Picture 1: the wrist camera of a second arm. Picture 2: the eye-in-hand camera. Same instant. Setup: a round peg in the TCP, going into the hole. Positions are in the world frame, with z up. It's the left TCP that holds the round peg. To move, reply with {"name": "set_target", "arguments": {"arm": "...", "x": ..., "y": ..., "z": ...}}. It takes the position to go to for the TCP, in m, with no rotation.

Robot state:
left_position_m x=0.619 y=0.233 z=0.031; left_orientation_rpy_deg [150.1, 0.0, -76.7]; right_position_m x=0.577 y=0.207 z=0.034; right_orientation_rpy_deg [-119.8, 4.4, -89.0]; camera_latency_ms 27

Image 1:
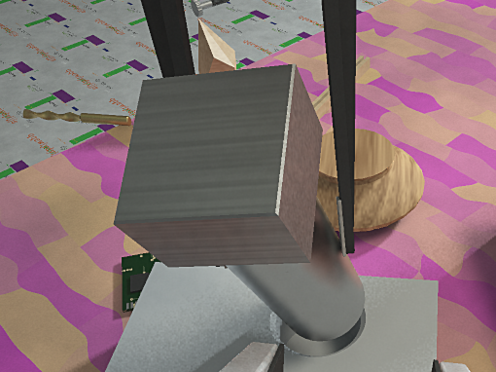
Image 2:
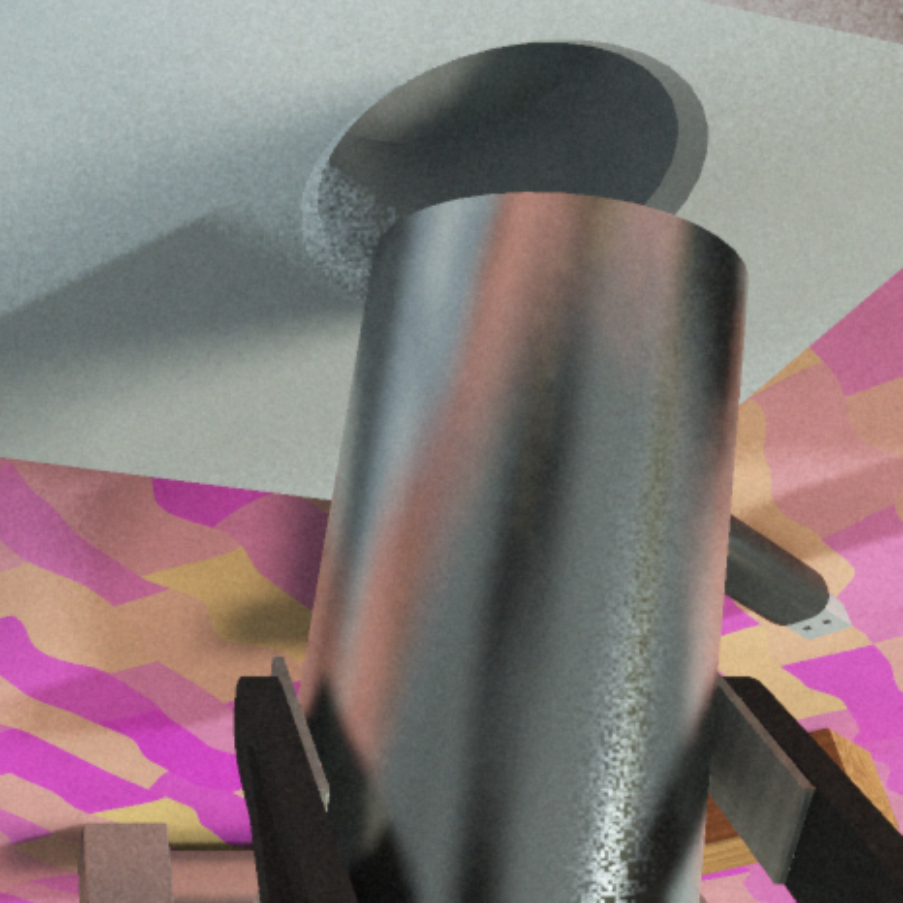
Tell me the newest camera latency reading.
27 ms
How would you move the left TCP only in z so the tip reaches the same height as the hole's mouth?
{"name": "set_target", "arguments": {"arm": "left", "x": 0.619, "y": 0.233, "z": 0.021}}
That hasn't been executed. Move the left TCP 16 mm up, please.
{"name": "set_target", "arguments": {"arm": "left", "x": 0.619, "y": 0.233, "z": 0.047}}
